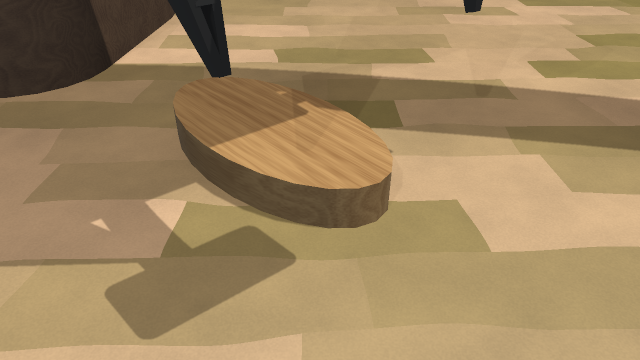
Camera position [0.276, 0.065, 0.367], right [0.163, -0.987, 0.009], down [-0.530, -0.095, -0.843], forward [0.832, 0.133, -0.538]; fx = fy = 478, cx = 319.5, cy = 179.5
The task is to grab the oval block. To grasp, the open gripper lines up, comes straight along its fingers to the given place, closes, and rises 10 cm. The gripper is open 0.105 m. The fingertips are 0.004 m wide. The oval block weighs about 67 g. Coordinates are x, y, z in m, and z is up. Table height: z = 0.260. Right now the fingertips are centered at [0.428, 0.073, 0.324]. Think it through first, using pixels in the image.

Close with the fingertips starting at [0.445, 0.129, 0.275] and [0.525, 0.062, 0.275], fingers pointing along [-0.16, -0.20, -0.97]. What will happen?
Open fingertips: [232, 137] and [399, 79]
Their height above the table: 0.015 m
Way in: a finger hits the oval block at [228, 131].
Answer: A finger hits the oval block on the way in.
